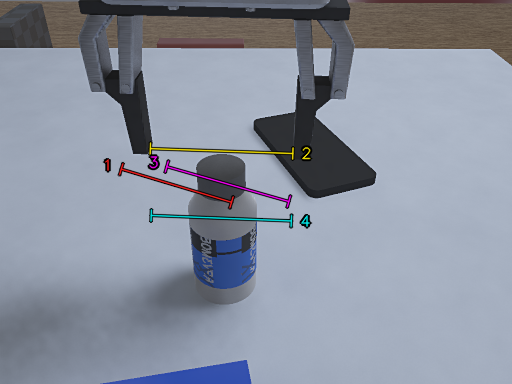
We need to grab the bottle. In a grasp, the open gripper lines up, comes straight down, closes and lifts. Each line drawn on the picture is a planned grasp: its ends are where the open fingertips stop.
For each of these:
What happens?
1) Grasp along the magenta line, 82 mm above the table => It's held firmly, and lifts cleanly.
